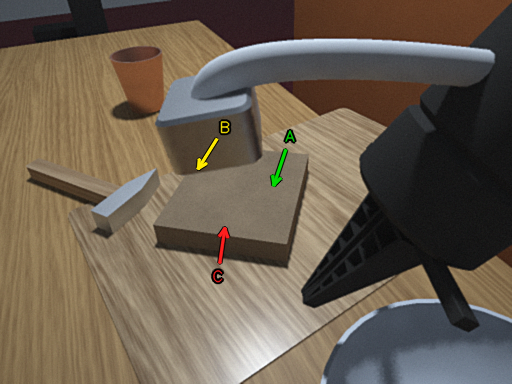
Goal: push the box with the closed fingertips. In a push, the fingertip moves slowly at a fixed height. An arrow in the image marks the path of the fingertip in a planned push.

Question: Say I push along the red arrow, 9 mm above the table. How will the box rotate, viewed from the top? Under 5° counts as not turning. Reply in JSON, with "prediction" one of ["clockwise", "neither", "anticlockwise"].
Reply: {"prediction": "neither"}

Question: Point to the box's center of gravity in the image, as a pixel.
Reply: (239, 194)
